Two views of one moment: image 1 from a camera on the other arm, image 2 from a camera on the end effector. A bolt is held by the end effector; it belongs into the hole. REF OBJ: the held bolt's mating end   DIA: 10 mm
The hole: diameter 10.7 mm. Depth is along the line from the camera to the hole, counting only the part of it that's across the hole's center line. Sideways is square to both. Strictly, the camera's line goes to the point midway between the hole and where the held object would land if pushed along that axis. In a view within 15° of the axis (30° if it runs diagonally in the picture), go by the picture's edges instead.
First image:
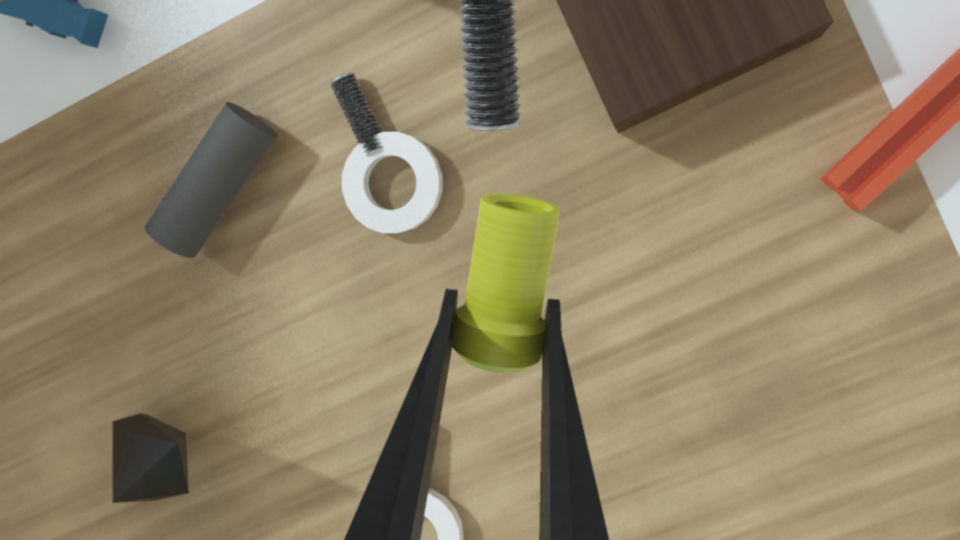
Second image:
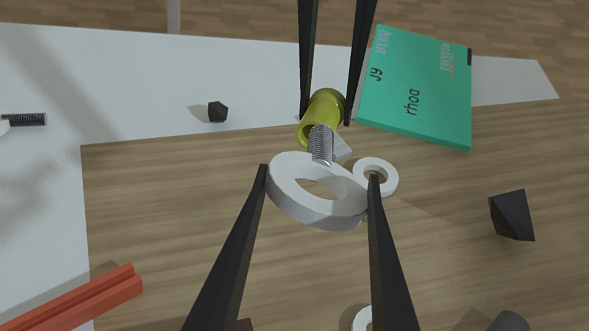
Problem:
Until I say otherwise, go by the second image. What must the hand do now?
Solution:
Swing the bolt's rear end 9° to the left and 9° away from the viewer, pivoting on its tip. Shift the bolt 3 mm to the left and 13 mm away from the viewer. Then push it straight in.
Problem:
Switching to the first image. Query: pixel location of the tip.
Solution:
(493, 125)
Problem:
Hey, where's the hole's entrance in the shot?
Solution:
(520, 203)
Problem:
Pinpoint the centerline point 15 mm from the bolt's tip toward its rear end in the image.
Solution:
(488, 38)
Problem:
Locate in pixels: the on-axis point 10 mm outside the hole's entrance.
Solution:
(529, 152)
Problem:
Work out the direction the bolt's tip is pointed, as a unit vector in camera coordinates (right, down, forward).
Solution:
[0.05, 0.93, 0.36]
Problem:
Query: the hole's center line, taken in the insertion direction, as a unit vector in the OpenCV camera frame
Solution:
[-0.15, 0.95, 0.28]
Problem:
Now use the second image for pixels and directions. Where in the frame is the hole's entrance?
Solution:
(312, 136)
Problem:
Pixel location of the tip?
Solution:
(321, 134)
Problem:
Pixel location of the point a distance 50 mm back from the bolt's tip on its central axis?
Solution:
(315, 202)
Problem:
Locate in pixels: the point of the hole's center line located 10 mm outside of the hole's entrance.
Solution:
(305, 148)
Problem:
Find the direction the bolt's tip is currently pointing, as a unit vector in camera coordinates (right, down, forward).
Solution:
[0.08, -0.48, 0.87]
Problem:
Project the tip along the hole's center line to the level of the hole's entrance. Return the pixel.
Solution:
(330, 116)
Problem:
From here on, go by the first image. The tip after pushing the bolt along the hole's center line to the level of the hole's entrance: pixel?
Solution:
(480, 210)
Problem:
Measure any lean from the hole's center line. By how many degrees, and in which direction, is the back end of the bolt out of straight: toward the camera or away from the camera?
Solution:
5°, toward the camera
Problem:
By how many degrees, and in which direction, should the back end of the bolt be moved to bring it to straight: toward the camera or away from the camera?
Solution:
5°, away from the camera
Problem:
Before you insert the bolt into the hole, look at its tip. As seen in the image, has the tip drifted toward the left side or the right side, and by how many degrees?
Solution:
The right side, 11 degrees
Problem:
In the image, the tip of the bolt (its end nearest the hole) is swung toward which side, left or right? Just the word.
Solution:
right
